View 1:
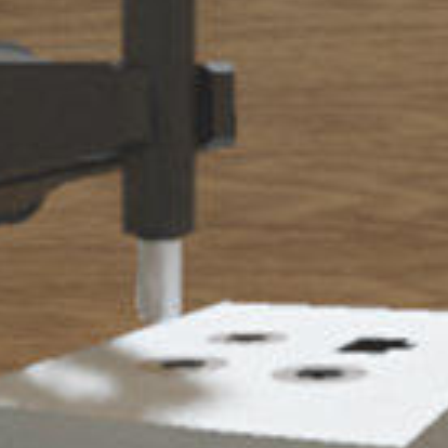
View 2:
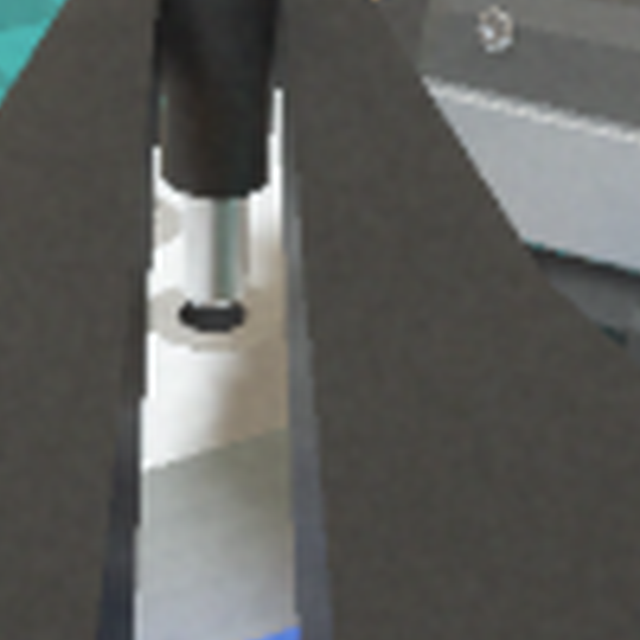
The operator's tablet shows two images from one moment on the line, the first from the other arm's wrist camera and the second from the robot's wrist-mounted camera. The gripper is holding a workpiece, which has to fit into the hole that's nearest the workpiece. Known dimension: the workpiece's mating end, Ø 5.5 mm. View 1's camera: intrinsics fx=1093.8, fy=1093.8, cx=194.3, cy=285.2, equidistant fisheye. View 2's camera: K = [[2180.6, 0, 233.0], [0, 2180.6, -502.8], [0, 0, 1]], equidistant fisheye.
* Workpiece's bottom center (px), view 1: [159, 319]
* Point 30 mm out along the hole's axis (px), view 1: [173, 114]
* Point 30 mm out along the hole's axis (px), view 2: [214, 1]
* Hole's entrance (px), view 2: [212, 315]
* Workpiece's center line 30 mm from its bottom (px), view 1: [159, 75]
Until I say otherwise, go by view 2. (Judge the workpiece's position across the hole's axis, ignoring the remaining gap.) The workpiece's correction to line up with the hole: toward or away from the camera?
Away
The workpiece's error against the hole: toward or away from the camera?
Toward
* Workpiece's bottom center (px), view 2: [213, 296]
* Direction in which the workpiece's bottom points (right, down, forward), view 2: [-0.02, 0.99, 0.12]
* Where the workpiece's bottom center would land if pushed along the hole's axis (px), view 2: [213, 345]
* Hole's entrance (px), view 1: [182, 364]
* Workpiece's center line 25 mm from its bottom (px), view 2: [219, 16]
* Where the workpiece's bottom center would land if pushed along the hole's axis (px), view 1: [161, 358]
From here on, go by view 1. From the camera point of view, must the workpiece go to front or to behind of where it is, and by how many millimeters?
To front, 3.9 mm
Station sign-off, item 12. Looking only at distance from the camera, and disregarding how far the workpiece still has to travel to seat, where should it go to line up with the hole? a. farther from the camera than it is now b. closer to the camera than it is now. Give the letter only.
b
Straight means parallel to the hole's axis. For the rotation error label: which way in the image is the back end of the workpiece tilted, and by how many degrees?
Right, 2°
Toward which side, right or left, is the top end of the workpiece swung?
right
